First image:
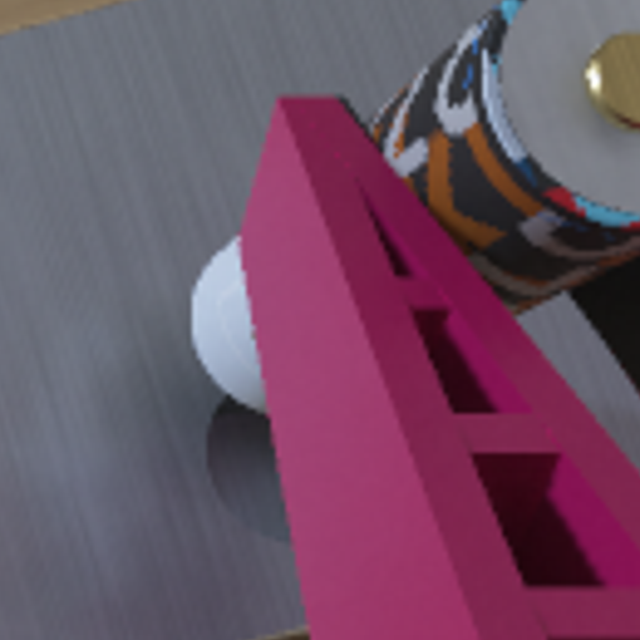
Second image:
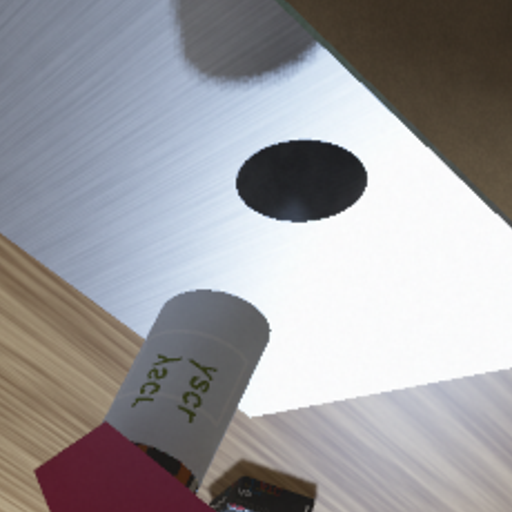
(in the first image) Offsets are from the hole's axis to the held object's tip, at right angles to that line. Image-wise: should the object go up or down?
Down

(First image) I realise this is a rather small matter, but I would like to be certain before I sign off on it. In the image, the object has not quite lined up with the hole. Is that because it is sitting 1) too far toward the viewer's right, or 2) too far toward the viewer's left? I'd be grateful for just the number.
2

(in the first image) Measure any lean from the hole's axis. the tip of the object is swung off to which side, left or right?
left

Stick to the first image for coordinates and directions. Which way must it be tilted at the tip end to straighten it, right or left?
right
